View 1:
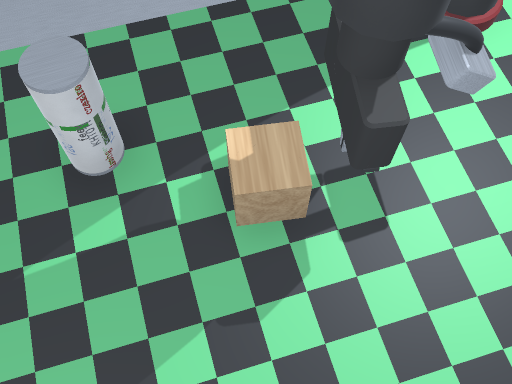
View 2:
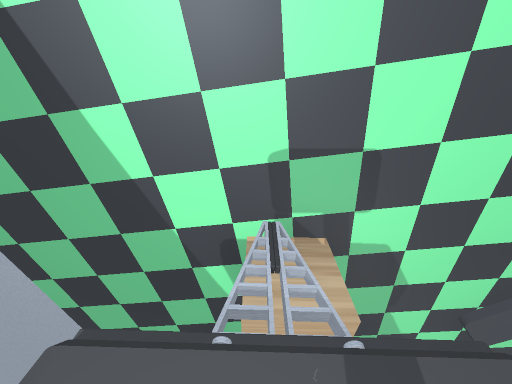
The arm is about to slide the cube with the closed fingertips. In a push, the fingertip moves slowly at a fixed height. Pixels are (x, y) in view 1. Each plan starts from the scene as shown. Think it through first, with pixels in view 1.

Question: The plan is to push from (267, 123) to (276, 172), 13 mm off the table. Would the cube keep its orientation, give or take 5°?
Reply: Center of mass: (266, 174)
Looking along the push, its line passes 11 mm left of the center of mass.
Pushing on the left turns it clockwise.
Answer: No

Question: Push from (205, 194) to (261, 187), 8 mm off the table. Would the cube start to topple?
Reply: Center of mass: (266, 174)
The push is 8 mm up, and the edge of the base is 32 mm past the center of mass.
Tipping takes table friction over about 4.0, and most tables have less.
Answer: No.

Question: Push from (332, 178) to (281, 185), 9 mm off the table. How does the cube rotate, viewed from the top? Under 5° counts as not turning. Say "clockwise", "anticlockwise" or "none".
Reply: Center of mass: (266, 174)
The line of the push goes through the center of mass.
That leaves almost no lever to turn it.
Answer: none

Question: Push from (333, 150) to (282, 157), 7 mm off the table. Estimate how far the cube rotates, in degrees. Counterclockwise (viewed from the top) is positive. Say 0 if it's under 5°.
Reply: Center of mass: (266, 174)
Looking along the push, its line passes 31 mm right of the center of mass.
Pushing on the right turns it counterclockwise.
Answer: 7

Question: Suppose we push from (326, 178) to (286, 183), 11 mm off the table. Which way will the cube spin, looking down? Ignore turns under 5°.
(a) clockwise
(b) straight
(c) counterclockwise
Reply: Center of mass: (266, 174)
The line of the push goes through the center of mass.
That leaves almost no lever to turn it.
Answer: b

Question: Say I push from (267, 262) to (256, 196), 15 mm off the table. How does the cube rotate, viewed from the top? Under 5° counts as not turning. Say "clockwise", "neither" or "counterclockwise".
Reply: Center of mass: (266, 174)
Looking along the push, its line passes 11 mm left of the center of mass.
Pushing on the left turns it clockwise.
Answer: clockwise

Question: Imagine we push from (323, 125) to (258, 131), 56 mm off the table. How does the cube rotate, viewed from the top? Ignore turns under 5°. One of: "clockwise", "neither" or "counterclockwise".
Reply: Center of mass: (266, 174)
Looking along the push, its line passes 31 mm right of the center of mass.
Pushing on the right turns it counterclockwise.
Answer: counterclockwise

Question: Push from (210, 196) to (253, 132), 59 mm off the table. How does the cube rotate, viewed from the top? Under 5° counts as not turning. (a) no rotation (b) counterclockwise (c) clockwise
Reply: Center of mass: (266, 174)
Looking along the push, its line passes 24 mm left of the center of mass.
Pushing on the left turns it clockwise.
Answer: c
